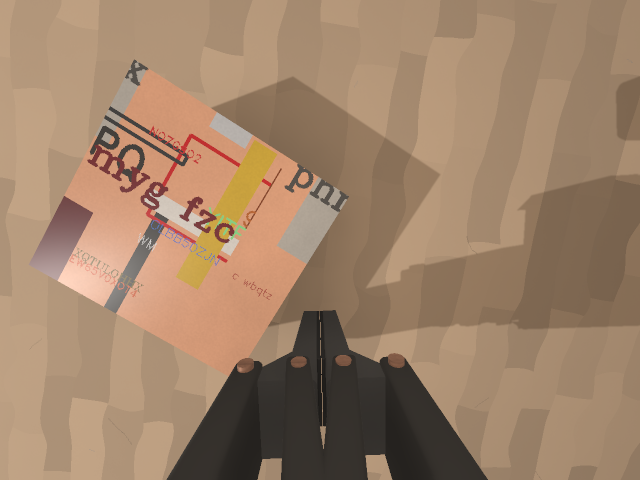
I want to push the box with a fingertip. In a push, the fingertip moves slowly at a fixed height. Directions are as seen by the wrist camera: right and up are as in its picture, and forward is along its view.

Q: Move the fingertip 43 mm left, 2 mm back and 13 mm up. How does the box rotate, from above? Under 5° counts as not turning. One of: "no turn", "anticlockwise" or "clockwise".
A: clockwise

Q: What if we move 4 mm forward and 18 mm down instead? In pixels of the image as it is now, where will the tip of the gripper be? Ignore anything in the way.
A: [320, 367]
